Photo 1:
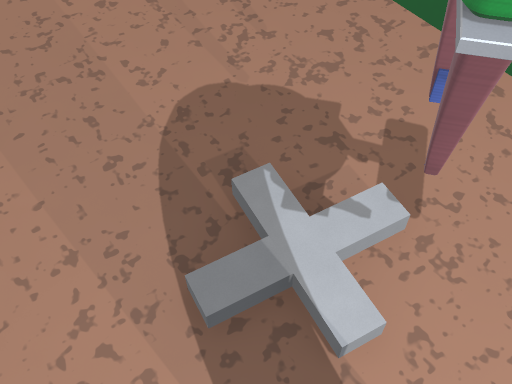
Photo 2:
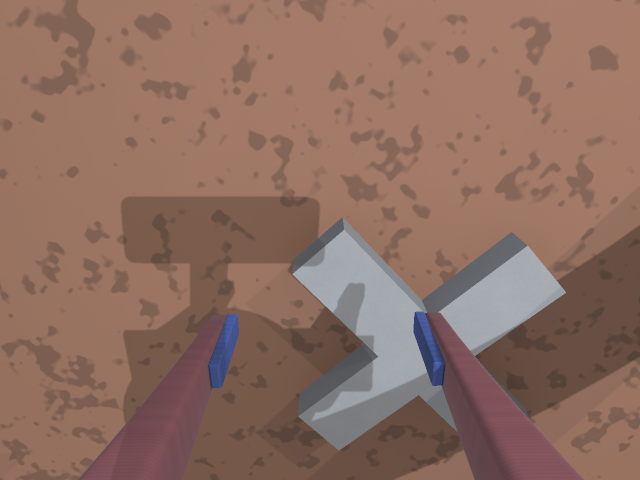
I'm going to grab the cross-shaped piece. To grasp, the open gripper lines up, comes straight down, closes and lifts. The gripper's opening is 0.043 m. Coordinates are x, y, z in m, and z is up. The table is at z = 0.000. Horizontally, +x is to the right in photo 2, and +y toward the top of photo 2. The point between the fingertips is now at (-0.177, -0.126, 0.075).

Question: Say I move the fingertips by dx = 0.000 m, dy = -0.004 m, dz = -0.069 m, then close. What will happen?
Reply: It slips out as the fingers close.

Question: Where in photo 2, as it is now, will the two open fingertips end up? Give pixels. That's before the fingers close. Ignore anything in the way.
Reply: (270, 239) and (379, 238)

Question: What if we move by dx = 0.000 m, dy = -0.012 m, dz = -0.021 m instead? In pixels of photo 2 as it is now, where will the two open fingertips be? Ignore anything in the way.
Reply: (253, 319) and (396, 317)
